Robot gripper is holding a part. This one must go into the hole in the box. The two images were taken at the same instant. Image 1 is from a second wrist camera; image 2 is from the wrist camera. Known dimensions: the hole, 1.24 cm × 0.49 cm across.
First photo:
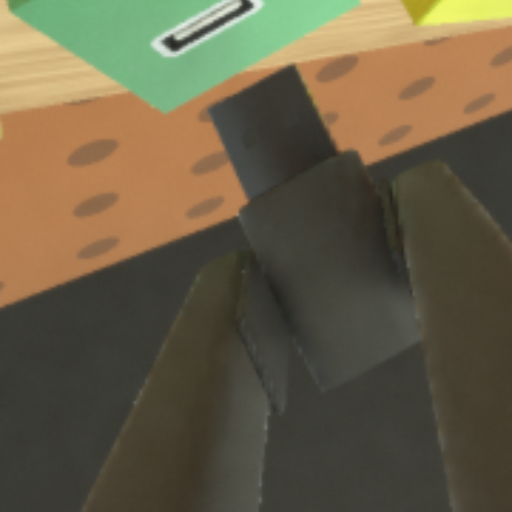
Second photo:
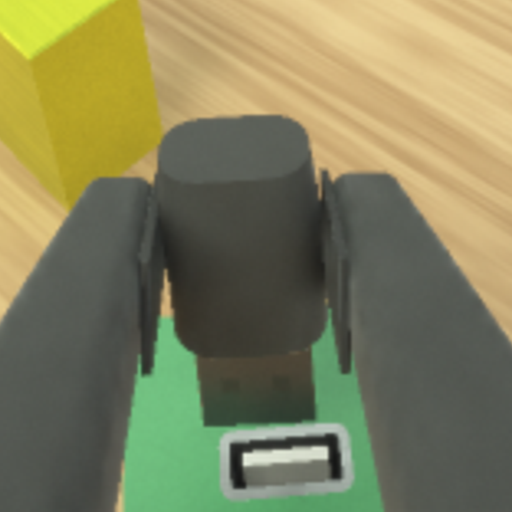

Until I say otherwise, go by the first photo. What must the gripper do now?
Tilt the part's tail end 2° left and 15° toward the camera, pivoting on its tip. Shift the part 0.002 m left. Then guide it straight in.
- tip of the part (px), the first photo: [253, 86]
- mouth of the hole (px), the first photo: [207, 23]
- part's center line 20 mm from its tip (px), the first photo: [326, 242]
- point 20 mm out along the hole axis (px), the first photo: [266, 164]
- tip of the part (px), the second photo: [259, 407]
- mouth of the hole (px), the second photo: [285, 460]
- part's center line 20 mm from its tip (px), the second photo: [244, 256]
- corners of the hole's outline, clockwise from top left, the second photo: [229, 442], [338, 433], [343, 480], [230, 489]
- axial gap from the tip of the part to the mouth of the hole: 0.010 m
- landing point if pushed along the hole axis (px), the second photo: [266, 455]
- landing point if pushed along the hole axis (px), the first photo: [223, 17]
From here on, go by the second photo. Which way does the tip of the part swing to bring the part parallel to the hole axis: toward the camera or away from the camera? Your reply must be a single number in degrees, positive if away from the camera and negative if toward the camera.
15
